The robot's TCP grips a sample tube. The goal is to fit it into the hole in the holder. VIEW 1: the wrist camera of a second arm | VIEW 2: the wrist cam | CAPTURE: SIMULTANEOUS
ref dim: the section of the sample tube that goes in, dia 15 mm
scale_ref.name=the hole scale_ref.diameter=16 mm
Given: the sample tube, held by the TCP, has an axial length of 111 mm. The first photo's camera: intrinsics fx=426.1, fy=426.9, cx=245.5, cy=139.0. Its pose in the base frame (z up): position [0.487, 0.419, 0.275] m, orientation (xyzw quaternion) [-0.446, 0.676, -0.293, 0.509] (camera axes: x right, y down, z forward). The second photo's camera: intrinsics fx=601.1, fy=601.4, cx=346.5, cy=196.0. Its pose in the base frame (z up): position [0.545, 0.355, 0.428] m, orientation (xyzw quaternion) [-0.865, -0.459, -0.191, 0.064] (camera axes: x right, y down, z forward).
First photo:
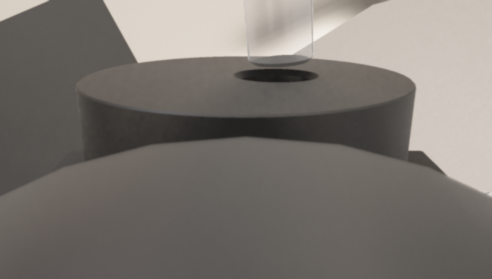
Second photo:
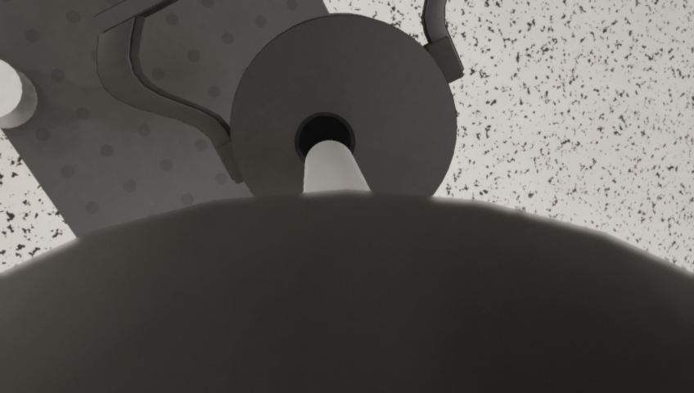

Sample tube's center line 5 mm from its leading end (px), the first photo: x=279, y=38
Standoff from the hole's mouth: 2.2 mm
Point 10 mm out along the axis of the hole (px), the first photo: x=276, y=27
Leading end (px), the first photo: x=280, y=60
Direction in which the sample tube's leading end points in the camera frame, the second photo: [-0.06, -0.20, 0.98]
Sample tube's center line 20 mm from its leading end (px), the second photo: x=331, y=175
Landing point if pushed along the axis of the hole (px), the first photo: x=280, y=70
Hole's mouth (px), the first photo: x=275, y=74
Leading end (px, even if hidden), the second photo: x=329, y=164
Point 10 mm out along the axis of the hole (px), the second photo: x=324, y=149
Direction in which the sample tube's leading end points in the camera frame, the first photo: [0.08, 0.92, 0.38]

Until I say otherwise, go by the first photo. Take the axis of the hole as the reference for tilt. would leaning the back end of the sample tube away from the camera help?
yes

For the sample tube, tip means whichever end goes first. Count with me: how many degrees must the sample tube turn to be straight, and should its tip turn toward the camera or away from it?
5 degrees, toward the camera.
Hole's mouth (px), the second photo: x=324, y=142
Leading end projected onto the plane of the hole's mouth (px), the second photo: x=329, y=162

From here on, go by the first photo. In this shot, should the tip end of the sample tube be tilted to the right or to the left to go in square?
It should be tilted to the left.

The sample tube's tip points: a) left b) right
b

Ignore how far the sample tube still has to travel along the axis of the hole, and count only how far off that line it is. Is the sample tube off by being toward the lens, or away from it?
Away from the lens, 6.5 mm.

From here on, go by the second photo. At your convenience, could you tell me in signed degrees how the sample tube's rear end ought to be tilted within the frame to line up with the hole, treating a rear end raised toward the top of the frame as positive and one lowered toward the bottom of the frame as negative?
-6°

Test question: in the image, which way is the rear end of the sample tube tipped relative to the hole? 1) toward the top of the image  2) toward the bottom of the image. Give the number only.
1

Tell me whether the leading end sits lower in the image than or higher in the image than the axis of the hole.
Lower

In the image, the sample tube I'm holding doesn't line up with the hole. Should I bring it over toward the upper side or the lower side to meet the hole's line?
upper
